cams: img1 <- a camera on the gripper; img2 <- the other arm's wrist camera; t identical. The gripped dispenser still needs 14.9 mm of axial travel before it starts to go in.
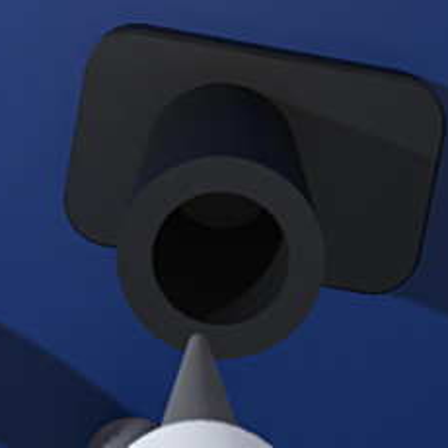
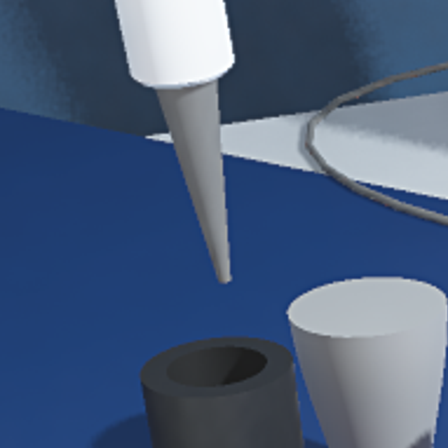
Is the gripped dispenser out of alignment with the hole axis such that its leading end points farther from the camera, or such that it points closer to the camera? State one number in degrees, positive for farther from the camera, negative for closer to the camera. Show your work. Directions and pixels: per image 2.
Leading end at (224, 280)
30 mm back along its center line: (193, 122)
If it were straight, that would be at (201, 117)
The difference has a component of 3.6 px closer to the camera
At about 1.57 px/mm, that's 3.6 / 1.57 = 2.3 mm
Its back end leans asin(2.3 / 30) = 4° that way, so its leading end points farther from the camera
Final answer: 4

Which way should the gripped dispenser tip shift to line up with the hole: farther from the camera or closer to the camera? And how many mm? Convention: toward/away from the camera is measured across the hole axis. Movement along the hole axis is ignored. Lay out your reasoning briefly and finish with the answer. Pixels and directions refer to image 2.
Image 2: leading end at (224, 280), hole at (216, 366)
Image 1: leading end at (198, 343), hole at (220, 259)
Let g be the gap along the axis, d the offset away from image 2's camera, and s the offset to the right in image 2
s ≈ 3.7 mm
In image 2 it looks 15.3 mm out along the axis: 0.92 g + 0.39 d = 15.3
In image 1 it looks 9.7 mm out along the axis: 0.36 g + 0.9 d + 0.24 s = 9.7
Solving: g = 15.0 mm, d = 3.8 mm
Final answer: Closer, 3.8 mm

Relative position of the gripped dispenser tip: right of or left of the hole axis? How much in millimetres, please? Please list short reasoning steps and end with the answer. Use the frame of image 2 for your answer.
Leading end at (224, 280), hole at (216, 366)
Gap along the axis ≈ 14.9 mm
Pushed straight in, it lands at (235, 355)
Its miss has a component of 19.9 px right
Scale that way ≈ 5.46 px/mm
Offset = 19.9 / 5.46 = 3.6 mm
Final answer: Right, 3.6 mm

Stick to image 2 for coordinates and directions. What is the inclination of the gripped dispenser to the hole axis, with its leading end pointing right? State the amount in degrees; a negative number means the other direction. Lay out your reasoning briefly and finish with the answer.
Leading end at (224, 280)
30 mm back along its center line: (193, 122)
If it were straight, that would be at (201, 117)
The difference has a component of 8.8 px left
At about 5.83 px/mm, that's 8.8 / 5.83 = 1.5 mm
Its back end leans asin(1.5 / 30) = 3° that way, so its leading end points right
Final answer: 3

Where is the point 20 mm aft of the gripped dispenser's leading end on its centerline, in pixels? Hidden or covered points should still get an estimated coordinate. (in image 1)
(199, 418)

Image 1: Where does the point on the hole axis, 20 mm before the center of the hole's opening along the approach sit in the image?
(219, 323)

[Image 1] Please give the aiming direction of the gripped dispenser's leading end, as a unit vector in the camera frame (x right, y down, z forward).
[0.00, 0.00, 1.00]

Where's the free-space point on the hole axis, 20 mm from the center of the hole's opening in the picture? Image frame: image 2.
(201, 263)

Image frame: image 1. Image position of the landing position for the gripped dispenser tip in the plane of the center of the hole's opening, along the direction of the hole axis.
(201, 292)

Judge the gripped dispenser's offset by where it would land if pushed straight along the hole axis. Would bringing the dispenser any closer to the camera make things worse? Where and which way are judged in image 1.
No
